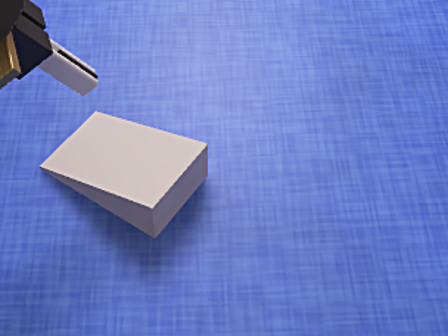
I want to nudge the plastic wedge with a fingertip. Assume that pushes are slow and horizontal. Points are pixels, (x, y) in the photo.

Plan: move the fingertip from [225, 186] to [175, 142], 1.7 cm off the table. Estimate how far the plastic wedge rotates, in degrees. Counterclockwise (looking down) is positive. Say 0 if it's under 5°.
29
